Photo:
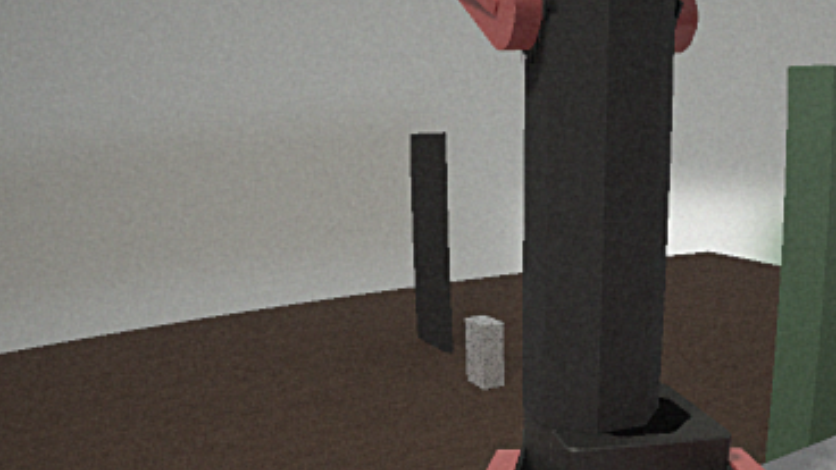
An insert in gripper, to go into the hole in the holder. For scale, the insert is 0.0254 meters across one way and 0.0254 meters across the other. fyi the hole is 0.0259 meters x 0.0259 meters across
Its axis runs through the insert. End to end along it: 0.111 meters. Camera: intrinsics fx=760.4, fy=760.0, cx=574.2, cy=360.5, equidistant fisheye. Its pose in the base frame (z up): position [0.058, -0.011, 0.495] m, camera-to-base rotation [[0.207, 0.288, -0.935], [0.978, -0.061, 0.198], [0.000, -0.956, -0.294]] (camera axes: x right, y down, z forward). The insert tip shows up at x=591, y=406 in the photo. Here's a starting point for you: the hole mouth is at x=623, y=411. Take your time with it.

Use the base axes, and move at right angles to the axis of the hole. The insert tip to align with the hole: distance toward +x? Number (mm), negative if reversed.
2

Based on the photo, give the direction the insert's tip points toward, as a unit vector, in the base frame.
[-0.01, -0.02, -1.00]

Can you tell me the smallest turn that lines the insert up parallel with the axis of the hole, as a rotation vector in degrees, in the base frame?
[-2, -1, 0]

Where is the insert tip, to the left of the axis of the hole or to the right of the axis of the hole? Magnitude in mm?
Left, 6 mm

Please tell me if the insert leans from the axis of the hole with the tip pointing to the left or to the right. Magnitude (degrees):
Right, 1°

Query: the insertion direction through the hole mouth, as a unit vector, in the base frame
[0.01, -0.05, -1.00]

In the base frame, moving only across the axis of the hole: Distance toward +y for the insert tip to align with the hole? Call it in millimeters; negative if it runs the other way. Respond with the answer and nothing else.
6

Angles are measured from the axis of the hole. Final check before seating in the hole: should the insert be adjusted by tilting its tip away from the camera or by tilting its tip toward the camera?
It should be adjusted by tilting its tip 2° toward the camera.
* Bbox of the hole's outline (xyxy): [556, 390, 689, 436]
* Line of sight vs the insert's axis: 69°
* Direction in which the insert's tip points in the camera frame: [-0.02, 0.95, 0.30]
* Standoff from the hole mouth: 1 mm
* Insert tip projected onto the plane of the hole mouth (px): x=591, y=409
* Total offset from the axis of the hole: 6 mm
